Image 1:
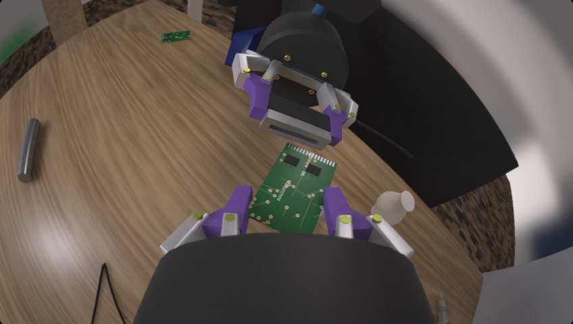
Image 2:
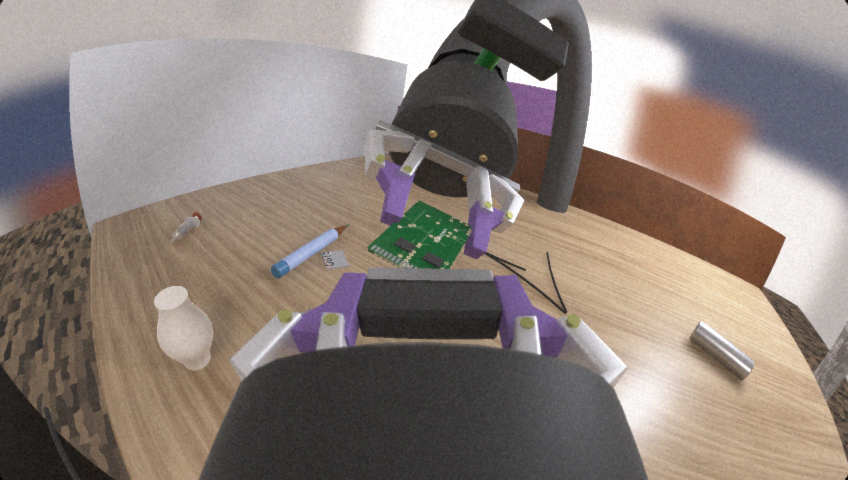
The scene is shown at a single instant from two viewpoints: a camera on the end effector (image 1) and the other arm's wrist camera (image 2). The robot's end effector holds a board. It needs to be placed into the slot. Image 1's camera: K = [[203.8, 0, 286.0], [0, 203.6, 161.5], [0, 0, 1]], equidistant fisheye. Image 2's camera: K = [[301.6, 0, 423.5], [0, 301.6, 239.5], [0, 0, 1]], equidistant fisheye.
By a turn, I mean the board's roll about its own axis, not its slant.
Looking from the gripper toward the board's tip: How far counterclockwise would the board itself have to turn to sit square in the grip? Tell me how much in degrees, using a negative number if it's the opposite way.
9.3

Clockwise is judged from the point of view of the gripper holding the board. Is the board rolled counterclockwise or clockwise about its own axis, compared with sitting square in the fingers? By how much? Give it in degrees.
clockwise, 9.3 degrees
